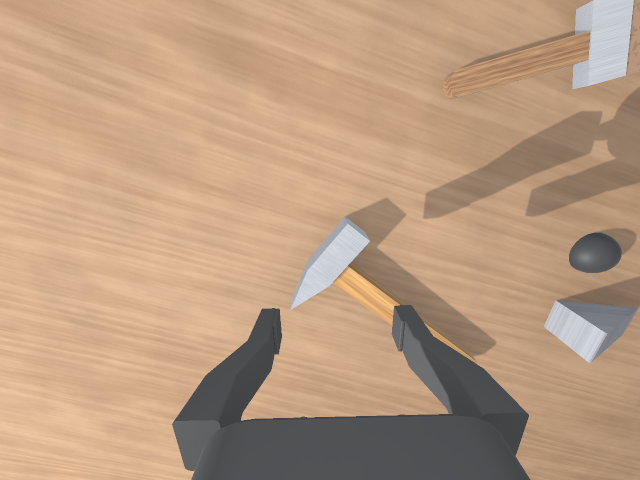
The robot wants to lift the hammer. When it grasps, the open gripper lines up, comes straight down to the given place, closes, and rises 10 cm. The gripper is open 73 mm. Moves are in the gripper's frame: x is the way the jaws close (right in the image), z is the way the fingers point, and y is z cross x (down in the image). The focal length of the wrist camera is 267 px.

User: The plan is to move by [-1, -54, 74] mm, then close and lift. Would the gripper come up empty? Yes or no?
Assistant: Yes

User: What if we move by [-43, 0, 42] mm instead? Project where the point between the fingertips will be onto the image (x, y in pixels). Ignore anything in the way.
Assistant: [280, 289]

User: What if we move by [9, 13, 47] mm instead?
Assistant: [344, 299]
